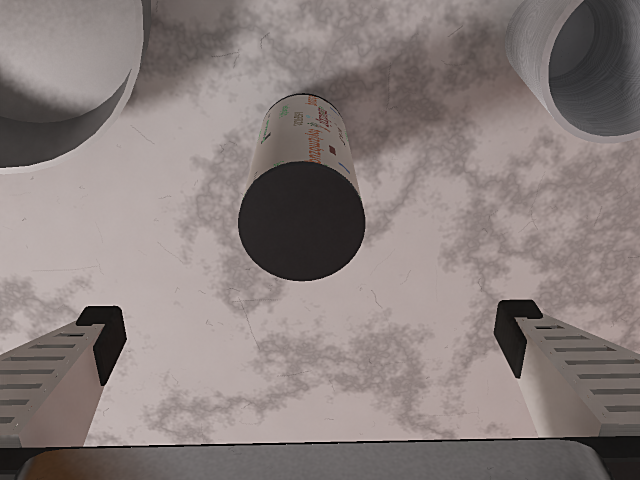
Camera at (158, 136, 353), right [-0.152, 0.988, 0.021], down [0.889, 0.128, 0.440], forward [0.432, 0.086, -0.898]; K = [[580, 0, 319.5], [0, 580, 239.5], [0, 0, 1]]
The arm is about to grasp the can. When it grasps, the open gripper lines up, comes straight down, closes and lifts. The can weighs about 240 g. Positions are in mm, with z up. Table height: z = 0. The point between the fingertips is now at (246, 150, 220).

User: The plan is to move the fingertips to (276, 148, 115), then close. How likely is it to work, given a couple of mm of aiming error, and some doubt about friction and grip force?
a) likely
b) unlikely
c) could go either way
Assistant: c

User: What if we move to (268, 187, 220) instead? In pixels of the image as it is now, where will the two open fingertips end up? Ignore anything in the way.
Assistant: (253, 401) and (595, 395)

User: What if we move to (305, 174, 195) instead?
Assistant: (210, 426) and (491, 421)

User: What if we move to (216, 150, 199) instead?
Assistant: (147, 190) and (503, 186)

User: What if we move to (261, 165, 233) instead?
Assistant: (170, 403) and (546, 396)
